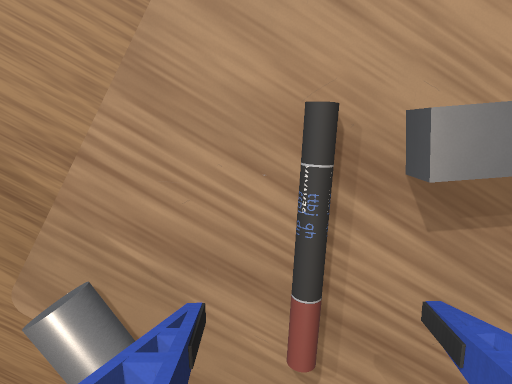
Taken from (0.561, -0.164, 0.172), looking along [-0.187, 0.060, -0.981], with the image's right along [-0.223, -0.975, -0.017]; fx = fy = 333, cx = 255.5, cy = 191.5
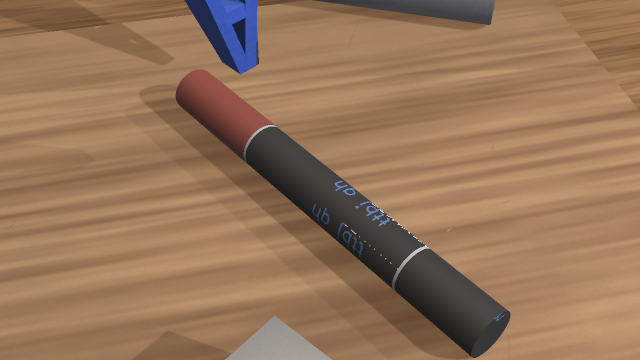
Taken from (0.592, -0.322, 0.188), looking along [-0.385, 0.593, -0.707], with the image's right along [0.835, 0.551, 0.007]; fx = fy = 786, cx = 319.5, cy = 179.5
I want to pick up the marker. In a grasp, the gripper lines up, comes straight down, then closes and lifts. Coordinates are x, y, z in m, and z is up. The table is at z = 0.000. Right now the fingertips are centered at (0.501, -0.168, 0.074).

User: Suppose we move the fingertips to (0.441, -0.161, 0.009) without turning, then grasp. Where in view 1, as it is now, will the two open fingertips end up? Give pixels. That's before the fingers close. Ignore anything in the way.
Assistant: (240, 346) and (366, 345)

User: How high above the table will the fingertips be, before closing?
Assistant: 0.009 m

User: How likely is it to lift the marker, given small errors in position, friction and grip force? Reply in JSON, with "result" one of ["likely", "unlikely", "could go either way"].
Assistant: {"result": "could go either way"}

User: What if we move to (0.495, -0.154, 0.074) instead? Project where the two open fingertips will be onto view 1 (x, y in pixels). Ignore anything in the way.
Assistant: (169, 335) and (380, 334)
